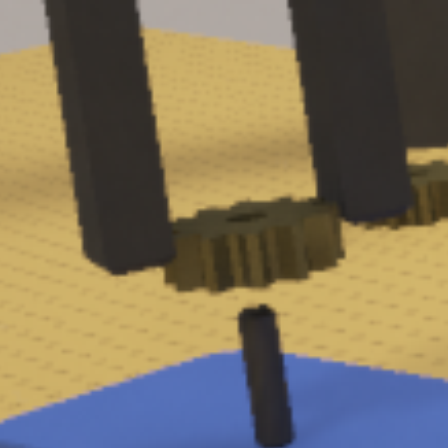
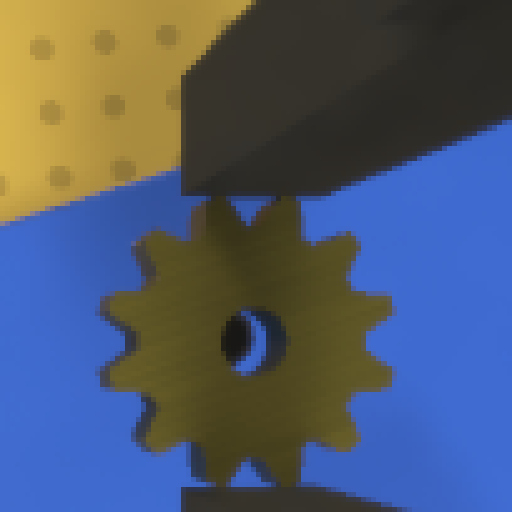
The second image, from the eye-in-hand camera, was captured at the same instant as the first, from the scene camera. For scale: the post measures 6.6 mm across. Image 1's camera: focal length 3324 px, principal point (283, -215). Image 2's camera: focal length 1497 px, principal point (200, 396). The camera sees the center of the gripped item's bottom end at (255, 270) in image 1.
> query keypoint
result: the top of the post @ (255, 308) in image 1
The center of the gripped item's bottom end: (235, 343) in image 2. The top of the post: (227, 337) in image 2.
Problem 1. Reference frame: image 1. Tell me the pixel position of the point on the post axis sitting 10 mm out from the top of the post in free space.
(246, 249)

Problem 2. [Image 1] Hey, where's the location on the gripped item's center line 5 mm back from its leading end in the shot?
(250, 241)

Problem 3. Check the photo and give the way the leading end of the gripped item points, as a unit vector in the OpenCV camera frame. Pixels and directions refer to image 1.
[0.15, 0.99, 0.06]

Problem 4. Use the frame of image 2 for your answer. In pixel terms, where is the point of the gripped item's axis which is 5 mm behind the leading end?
(245, 342)

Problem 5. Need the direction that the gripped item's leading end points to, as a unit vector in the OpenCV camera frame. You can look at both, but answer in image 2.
[-0.19, -0.02, 0.98]

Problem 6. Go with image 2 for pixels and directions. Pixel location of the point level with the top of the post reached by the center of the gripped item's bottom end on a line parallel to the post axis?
(222, 344)

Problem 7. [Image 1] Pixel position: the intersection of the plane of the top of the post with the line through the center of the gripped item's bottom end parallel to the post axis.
(261, 308)

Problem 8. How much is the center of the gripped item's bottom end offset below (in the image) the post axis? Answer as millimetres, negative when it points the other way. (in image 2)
1

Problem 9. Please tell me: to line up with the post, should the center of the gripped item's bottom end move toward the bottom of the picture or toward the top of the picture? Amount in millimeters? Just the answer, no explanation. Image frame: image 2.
Up, 1 mm

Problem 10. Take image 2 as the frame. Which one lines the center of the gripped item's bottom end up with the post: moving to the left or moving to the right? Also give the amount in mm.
Right, 1 mm
